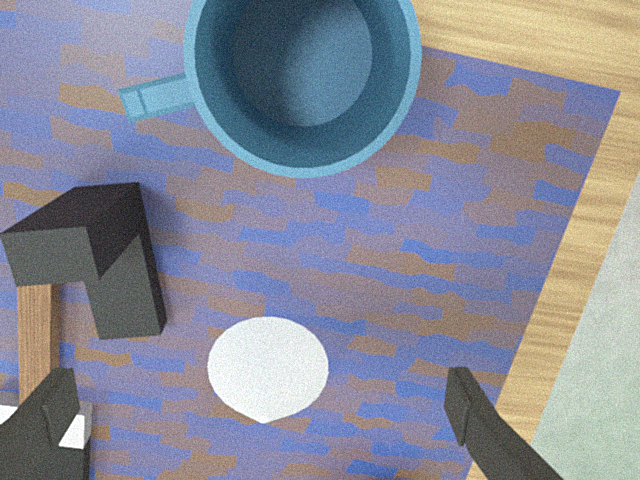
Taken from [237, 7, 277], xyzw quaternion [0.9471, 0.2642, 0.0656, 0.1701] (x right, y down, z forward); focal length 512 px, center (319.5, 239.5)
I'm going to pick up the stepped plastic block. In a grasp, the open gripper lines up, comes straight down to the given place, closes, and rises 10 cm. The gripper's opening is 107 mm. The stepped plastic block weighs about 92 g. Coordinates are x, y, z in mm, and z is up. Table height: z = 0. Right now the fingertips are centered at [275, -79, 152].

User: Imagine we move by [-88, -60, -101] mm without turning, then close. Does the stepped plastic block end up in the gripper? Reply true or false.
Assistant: true

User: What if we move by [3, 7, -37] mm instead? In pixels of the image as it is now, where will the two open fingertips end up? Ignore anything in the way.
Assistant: [136, 312] and [436, 313]

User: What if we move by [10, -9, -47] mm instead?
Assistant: [144, 338] and [421, 338]

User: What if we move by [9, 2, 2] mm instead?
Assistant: [109, 400] and [476, 399]

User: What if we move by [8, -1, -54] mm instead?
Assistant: [152, 311] and [423, 311]
